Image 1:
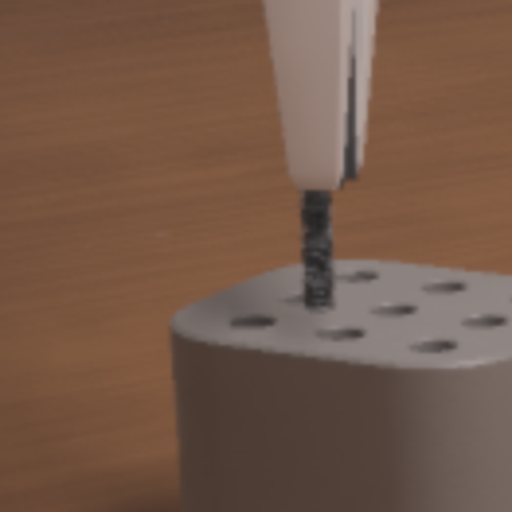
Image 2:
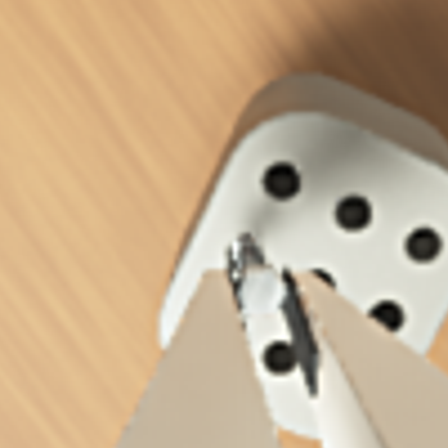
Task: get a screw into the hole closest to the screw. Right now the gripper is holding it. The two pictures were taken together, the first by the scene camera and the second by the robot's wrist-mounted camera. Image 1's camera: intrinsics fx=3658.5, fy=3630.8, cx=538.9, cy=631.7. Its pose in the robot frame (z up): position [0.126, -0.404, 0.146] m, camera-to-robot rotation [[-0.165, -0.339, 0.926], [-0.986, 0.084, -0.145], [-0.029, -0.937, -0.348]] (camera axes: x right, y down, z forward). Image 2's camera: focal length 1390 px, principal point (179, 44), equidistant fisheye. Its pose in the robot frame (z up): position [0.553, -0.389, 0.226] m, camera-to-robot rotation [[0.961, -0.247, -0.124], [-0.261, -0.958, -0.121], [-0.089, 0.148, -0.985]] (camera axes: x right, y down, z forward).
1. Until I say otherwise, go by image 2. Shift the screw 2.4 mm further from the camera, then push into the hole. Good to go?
No. Tilt the screw's rear end 7° to the left, pivoting on its leading end. Then make that move, and push it straight in.

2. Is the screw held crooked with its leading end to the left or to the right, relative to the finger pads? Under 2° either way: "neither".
neither

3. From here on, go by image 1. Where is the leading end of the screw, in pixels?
(319, 309)

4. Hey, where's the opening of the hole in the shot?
(341, 333)

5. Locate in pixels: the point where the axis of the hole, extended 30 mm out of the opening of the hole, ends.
(328, 76)

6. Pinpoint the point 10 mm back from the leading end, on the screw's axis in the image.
(316, 222)

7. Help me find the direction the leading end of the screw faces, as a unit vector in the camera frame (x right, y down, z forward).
[0.01, 0.97, 0.23]

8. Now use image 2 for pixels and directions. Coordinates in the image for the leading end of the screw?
(246, 245)

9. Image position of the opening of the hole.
(245, 255)

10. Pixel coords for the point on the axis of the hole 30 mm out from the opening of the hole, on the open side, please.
(235, 326)

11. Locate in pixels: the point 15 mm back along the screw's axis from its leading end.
(256, 278)

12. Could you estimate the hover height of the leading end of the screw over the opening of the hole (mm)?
2.8

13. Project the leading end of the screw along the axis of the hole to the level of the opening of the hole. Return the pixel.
(247, 239)

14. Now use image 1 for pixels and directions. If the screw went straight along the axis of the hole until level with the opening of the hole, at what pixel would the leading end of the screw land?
(320, 332)
